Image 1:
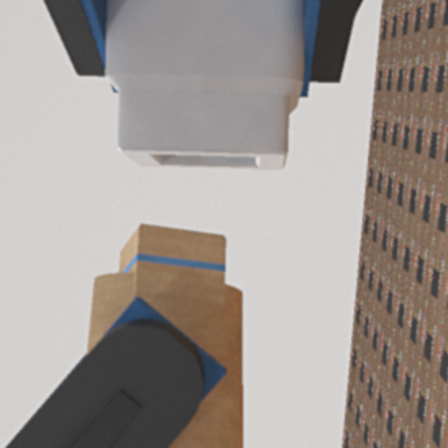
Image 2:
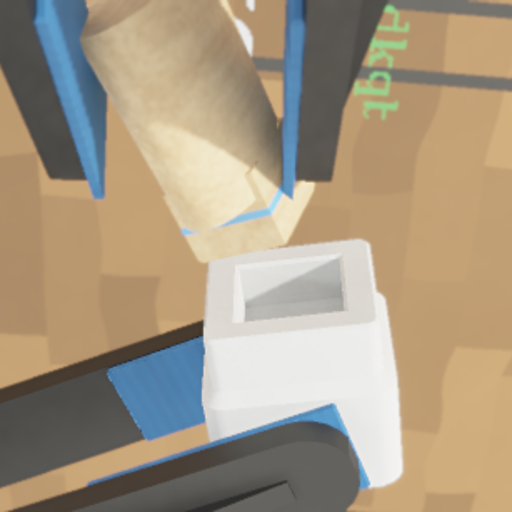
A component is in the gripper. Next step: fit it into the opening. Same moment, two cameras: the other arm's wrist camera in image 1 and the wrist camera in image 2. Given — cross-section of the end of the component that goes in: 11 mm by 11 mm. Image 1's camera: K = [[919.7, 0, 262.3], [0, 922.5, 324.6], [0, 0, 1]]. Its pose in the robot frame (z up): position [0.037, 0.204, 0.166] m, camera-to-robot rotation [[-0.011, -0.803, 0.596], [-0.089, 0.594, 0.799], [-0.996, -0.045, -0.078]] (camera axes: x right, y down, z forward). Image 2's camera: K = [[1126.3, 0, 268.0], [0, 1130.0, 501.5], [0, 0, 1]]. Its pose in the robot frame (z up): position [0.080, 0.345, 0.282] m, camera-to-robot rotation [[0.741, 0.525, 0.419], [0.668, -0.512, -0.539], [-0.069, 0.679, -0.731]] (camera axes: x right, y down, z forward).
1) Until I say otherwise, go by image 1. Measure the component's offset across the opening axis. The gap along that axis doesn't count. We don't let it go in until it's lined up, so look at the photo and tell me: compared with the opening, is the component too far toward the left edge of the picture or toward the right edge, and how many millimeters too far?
Toward the left edge, 4 mm

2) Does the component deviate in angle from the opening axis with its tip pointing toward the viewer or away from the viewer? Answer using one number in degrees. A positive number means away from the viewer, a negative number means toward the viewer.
17

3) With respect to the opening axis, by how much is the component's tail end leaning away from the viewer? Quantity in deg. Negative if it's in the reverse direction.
-17

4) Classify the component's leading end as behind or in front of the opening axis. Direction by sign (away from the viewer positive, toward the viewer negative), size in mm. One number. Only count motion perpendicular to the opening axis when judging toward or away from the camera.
-2

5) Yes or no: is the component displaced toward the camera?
Yes

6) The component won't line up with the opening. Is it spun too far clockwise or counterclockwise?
It's spun 20° too far clockwise.

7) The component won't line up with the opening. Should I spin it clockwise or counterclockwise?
Spin it 20° counterclockwise.

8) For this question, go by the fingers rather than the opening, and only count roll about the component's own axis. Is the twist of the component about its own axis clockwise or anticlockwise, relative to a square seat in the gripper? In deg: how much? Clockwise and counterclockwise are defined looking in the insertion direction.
20° clockwise
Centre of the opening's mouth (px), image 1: [207, 161]
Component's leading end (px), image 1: [171, 241]
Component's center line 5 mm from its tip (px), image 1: [170, 279]
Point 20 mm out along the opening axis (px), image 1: [203, 316]
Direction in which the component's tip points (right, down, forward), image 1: [0.02, -0.97, 0.23]
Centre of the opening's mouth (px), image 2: [289, 287]
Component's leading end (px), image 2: [258, 226]
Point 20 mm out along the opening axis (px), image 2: [269, 125]
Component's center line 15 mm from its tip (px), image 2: [197, 105]
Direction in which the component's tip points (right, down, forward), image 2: [0.41, 0.69, 0.60]
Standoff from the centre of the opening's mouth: 10 mm
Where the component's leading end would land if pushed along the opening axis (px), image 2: [270, 307]
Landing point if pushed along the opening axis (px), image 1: [173, 158]
